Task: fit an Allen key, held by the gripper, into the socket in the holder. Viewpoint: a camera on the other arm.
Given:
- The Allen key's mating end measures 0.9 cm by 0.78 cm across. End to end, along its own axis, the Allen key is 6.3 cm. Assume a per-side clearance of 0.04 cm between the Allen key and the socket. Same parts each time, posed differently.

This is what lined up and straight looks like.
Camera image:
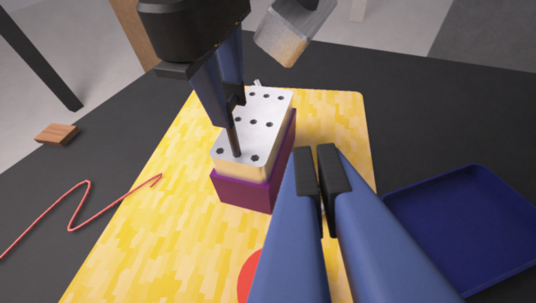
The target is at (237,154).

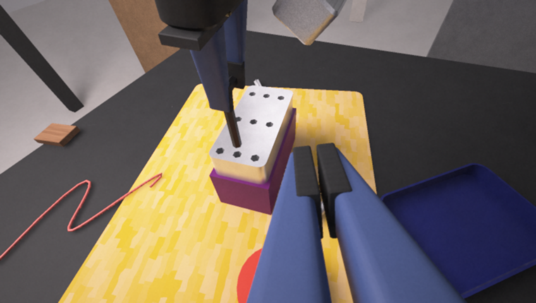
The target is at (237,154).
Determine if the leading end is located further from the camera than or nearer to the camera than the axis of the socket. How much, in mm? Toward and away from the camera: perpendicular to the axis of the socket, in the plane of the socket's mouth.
6.0 mm nearer
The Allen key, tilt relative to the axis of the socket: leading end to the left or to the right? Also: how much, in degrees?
1° right
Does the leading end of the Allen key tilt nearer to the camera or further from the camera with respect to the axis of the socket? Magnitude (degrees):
5° nearer
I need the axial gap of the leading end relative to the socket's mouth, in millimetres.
19.5

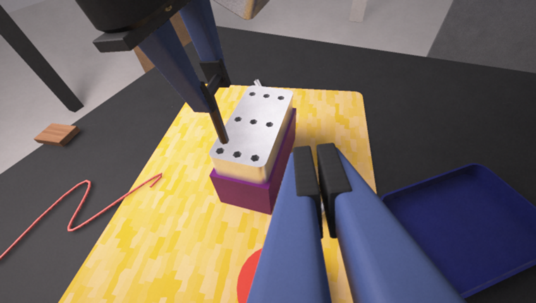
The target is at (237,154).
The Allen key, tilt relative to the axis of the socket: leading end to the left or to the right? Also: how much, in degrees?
2° right
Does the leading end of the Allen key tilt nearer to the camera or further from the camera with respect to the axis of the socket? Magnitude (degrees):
4° further
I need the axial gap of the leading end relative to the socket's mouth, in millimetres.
23.0

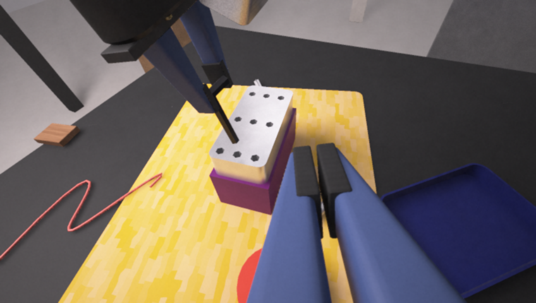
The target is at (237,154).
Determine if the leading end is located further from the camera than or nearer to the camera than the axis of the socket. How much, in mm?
0.8 mm further
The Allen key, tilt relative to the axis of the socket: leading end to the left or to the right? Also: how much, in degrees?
11° right
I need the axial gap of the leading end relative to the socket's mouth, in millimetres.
19.3

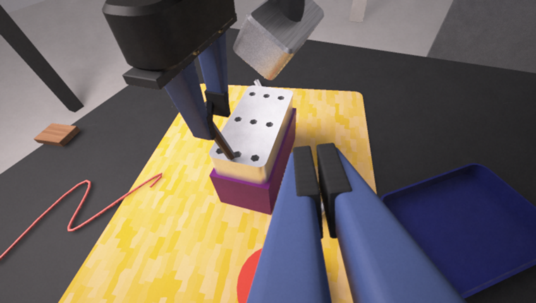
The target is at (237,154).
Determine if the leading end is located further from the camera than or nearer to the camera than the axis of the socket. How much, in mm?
4.0 mm nearer
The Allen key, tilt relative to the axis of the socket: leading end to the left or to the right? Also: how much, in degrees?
11° right
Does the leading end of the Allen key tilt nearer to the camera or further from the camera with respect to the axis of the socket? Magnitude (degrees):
6° further
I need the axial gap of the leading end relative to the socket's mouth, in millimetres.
3.1
